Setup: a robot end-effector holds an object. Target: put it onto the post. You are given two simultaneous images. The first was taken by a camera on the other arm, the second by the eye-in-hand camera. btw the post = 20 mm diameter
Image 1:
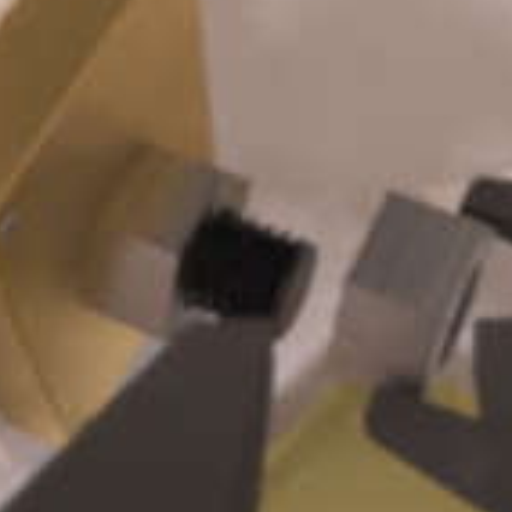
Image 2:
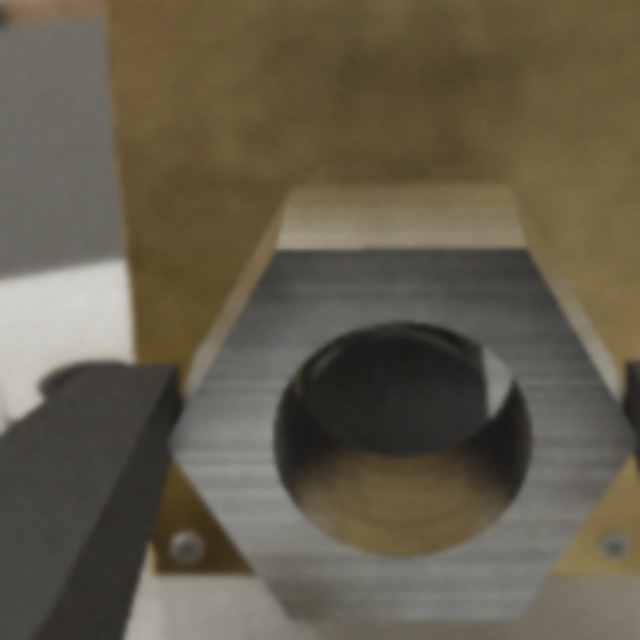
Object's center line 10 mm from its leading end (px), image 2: [402, 404]
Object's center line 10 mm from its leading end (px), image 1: [420, 303]
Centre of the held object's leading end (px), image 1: [365, 282]

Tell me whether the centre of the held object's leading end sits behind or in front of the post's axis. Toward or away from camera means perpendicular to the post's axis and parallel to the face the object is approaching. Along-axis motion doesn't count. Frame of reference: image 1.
In front

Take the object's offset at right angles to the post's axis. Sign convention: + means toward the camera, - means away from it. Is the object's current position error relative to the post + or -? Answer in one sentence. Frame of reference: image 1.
The error is +.
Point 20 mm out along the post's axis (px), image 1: [400, 335]
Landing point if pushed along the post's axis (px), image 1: [299, 256]
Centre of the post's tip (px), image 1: [297, 293]
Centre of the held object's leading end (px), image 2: [401, 355]
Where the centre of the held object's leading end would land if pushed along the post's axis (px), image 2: [401, 301]
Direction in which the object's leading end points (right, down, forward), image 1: [-0.92, -0.33, 0.21]

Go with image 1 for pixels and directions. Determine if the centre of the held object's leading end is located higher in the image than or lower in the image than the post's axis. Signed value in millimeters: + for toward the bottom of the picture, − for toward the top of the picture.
-6

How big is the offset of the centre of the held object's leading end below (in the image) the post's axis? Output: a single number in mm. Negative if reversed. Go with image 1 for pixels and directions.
-6
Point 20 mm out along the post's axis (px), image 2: [394, 525]
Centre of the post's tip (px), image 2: [394, 417]

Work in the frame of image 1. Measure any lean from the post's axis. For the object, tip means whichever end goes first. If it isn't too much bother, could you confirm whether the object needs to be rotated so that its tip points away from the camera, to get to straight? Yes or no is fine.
No
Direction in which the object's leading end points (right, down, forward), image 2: [0.01, -0.32, 0.95]
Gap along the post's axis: 12 mm
